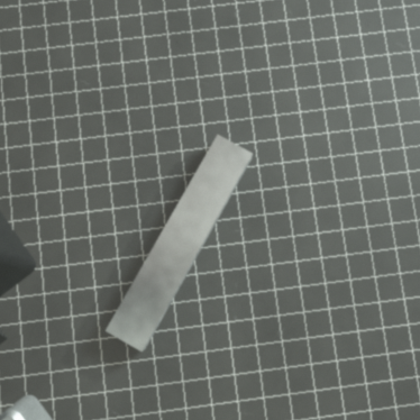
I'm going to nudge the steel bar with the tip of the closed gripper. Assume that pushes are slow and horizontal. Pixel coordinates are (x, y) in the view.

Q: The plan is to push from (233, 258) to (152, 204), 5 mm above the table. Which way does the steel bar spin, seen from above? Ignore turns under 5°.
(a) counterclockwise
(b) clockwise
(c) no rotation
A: a
